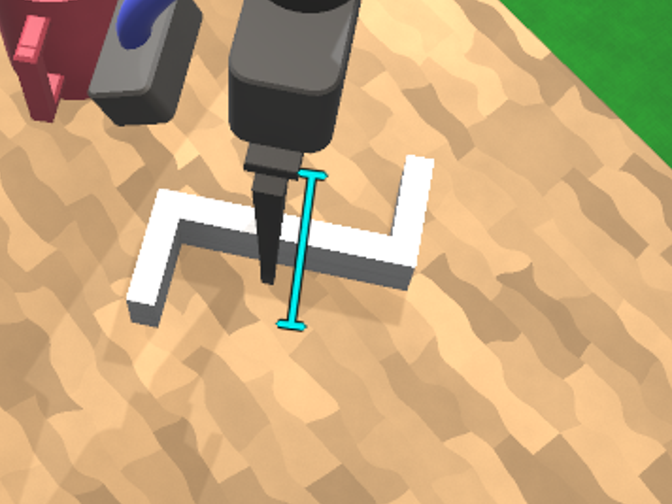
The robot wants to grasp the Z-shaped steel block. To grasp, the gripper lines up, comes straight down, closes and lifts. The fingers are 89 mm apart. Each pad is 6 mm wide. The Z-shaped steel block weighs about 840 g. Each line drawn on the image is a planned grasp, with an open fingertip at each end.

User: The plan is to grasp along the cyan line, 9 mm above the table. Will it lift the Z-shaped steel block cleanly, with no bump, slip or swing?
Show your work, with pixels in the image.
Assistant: Open fingertips: [291, 325] and [312, 174]
Way in: clear.
The fingers overlap it by 22 mm from their tips.
Width at the pads: 14 mm
Once gripped, the pads press on it head-on.
Weight: about 840 g
Center of mass: [284, 240], 10 mm horizontally from the middle of where it's gripped
The pads can hold that.
Answer: Yes
